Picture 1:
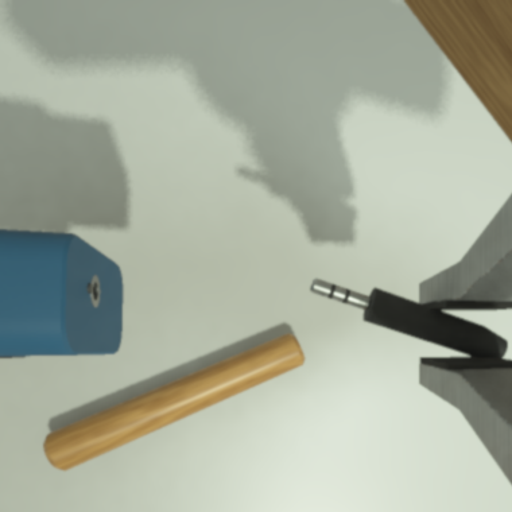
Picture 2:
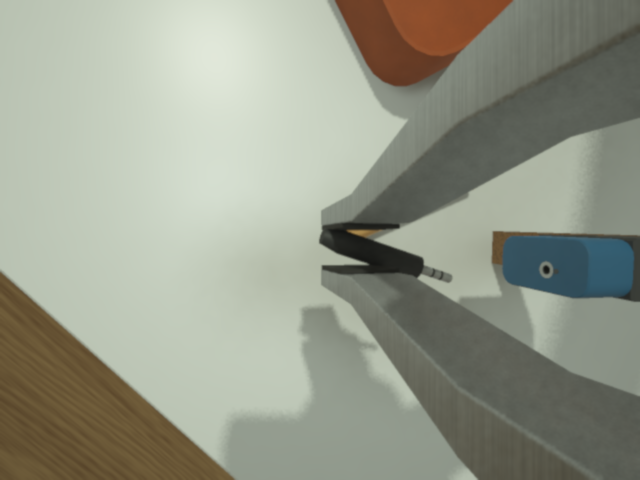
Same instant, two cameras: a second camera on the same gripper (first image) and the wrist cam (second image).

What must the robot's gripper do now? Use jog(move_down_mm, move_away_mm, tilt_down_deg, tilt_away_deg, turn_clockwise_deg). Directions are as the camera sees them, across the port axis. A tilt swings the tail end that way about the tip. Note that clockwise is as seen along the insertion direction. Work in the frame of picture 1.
jog(2.8, 0.9, -17, 3, 0)
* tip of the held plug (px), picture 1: (311, 284)
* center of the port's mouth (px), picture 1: (95, 291)
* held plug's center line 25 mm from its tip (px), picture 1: (411, 318)
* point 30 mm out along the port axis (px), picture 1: (253, 295)
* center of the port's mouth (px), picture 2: (546, 269)
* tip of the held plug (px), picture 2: (450, 278)
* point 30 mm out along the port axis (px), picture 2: (478, 270)
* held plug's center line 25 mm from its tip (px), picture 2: (389, 258)
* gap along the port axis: 43 mm
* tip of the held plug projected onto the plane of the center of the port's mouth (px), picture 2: (548, 277)
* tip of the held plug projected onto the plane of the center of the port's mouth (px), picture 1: (94, 277)

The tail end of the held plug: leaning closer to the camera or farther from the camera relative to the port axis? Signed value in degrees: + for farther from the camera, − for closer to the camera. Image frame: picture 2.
-4
